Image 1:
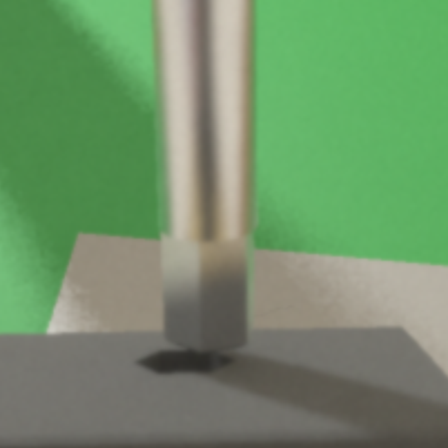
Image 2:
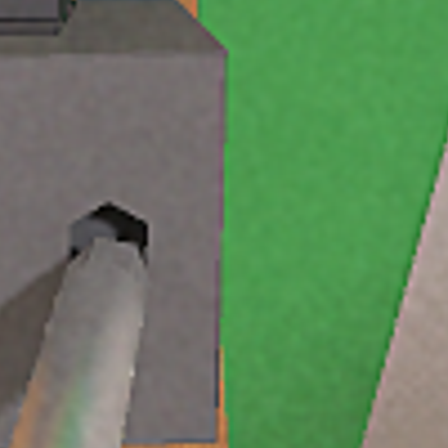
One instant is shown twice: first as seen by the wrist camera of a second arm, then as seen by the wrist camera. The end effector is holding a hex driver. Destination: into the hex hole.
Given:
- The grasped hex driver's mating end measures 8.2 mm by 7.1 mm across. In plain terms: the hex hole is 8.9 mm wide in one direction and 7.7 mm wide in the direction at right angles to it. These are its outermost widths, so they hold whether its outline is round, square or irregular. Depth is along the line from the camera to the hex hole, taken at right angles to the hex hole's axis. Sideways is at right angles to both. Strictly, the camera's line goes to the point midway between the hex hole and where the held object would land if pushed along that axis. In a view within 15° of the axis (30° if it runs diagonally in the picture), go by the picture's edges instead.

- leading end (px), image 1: (210, 335)
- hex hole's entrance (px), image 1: (185, 360)
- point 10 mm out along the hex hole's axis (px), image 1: (183, 245)
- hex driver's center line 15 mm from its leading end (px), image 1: (206, 167)
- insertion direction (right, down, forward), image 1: [0.02, 1.00, 0.08]
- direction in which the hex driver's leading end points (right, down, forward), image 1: [0.02, 0.96, 0.27]
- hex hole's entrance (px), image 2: (107, 245)
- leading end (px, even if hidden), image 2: (109, 273)
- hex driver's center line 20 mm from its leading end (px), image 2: (92, 339)
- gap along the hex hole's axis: 2 mm
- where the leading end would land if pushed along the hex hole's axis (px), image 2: (106, 266)
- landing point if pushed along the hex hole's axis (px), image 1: (210, 360)
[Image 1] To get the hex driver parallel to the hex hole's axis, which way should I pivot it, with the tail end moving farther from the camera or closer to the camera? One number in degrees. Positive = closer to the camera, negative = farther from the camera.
-11.2
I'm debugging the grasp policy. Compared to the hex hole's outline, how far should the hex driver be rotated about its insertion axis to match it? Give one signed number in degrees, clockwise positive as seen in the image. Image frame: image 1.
18.8°
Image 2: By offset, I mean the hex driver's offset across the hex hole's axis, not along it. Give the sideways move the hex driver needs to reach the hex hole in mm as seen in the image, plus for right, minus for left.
+1 mm
